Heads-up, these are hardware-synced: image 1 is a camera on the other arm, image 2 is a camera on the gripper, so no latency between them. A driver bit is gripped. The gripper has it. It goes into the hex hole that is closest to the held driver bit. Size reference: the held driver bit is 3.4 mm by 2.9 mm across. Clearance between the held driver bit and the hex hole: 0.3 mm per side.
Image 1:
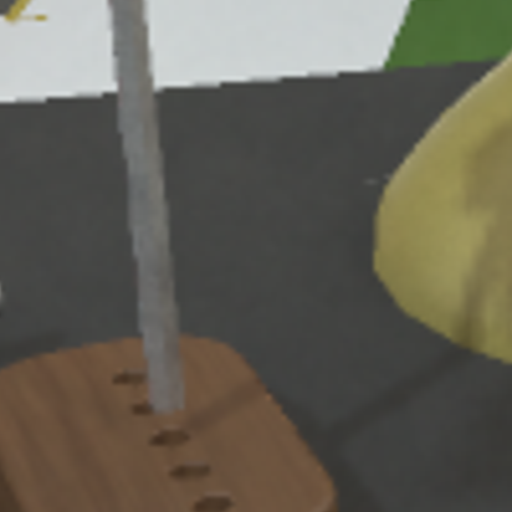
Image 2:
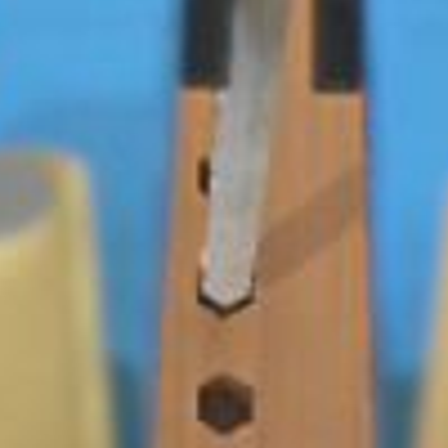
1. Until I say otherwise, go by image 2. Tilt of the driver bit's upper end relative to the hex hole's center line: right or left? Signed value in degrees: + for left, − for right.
-1
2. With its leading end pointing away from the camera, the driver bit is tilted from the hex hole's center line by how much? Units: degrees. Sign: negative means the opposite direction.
1
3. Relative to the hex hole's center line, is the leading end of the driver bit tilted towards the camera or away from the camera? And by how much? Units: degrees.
1 degree away
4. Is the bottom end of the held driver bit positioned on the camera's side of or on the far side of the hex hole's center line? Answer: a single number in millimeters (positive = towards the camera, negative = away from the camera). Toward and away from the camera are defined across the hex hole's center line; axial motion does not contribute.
1
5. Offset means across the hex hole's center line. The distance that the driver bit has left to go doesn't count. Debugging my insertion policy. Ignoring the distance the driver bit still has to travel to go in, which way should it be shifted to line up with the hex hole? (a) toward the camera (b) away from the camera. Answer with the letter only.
b
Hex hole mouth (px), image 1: (170, 437)
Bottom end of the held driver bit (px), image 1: (167, 406)
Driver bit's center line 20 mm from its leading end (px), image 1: (145, 193)
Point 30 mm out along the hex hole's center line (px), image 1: (131, 115)
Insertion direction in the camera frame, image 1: [0.12, 0.98, 0.16]
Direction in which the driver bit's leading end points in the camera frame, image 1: [0.10, 0.98, 0.18]
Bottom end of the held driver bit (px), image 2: (225, 280)
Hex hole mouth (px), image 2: (225, 286)
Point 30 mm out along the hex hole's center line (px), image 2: (237, 114)
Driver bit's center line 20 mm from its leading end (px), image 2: (238, 178)
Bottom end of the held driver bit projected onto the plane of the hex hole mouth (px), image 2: (224, 296)
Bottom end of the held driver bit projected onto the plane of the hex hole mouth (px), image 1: (171, 440)
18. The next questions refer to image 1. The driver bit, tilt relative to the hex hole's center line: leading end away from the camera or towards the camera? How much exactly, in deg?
1 degree away
